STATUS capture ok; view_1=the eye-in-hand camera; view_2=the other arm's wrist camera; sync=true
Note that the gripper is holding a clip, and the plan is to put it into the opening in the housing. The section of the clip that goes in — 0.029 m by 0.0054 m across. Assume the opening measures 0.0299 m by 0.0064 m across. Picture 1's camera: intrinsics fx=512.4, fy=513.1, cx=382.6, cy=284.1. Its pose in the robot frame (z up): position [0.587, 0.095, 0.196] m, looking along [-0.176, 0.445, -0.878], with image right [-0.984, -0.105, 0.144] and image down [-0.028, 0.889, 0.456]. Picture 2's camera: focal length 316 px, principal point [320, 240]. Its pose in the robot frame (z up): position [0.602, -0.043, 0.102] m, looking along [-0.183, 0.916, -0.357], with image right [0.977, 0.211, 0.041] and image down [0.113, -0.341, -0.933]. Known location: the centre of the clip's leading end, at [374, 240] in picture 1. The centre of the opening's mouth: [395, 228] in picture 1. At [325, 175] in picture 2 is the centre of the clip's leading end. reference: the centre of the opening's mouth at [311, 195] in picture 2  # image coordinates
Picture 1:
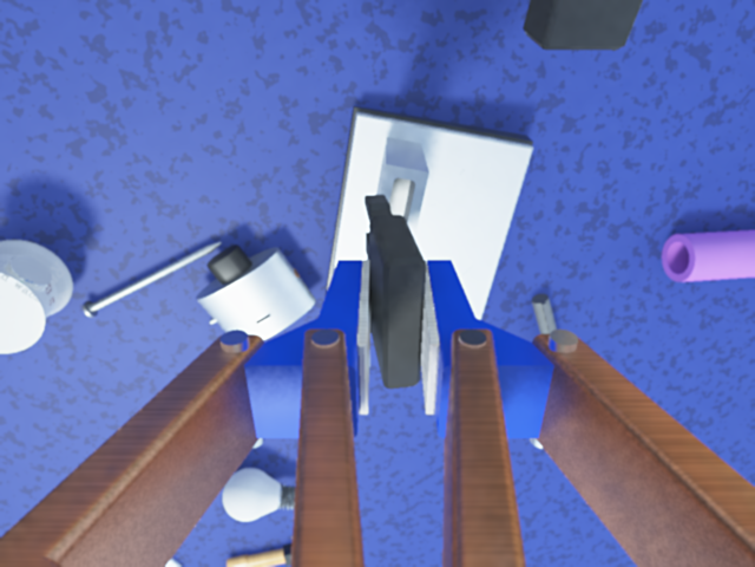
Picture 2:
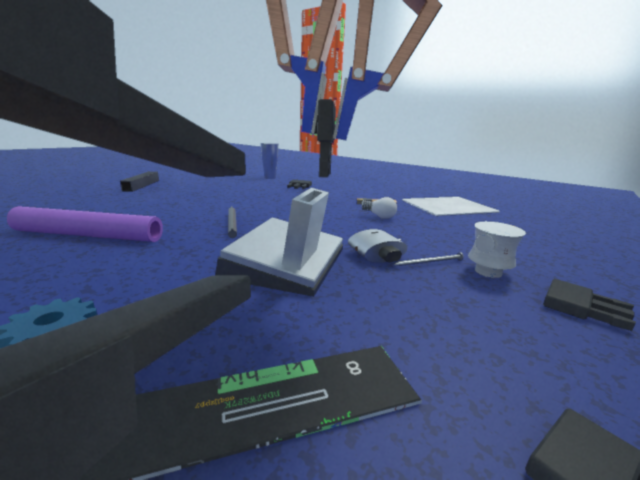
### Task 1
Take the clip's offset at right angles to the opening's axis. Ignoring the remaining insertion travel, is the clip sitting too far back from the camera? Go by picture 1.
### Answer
No.

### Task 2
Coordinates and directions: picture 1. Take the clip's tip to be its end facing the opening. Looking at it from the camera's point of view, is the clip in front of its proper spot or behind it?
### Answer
front

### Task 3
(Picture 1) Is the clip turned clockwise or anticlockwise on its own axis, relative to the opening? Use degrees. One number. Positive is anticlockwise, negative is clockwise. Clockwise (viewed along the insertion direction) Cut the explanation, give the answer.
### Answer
11

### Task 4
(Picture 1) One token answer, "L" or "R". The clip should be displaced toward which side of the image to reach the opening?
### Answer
R

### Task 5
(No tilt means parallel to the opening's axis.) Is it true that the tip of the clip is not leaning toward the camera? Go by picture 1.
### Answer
No

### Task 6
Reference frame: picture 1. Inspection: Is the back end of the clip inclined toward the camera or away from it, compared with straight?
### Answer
The back end is inclined 6° away from the camera.
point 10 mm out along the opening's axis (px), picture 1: [395, 240]
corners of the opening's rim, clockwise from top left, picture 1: [394, 177], [416, 181], [396, 275], [376, 272]
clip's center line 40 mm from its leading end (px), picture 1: [403, 329]
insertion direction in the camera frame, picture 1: [0.01, -0.44, 0.90]
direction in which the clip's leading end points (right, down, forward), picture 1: [-0.16, -0.53, 0.84]
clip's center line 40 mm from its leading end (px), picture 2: [327, 104]
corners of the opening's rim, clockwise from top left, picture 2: [299, 199], [314, 189], [323, 192], [309, 202]
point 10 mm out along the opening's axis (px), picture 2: [314, 180]
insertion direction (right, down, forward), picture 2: [-0.19, 0.90, 0.39]
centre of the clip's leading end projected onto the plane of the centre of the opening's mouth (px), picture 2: [320, 198]
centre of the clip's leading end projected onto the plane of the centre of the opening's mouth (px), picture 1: [376, 222]

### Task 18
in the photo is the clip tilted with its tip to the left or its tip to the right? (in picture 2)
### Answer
right

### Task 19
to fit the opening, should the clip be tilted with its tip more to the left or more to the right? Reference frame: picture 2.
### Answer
left
